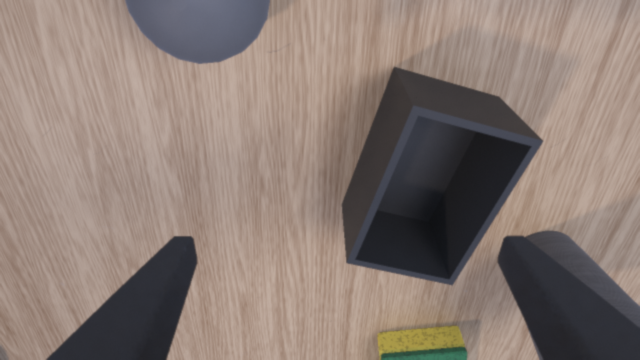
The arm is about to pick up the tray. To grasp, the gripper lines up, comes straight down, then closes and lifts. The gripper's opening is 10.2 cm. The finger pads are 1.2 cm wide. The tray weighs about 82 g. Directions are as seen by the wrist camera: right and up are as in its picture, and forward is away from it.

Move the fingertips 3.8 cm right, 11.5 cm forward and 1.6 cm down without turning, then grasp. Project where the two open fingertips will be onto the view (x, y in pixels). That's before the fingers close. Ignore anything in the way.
[313, 243] and [480, 243]

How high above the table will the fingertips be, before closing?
4.1 cm

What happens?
It's held firmly, and lifts cleanly.

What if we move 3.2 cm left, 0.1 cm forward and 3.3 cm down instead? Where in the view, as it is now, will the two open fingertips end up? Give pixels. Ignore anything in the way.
[100, 345] and [403, 345]

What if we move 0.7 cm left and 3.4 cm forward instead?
[203, 235] and [448, 234]
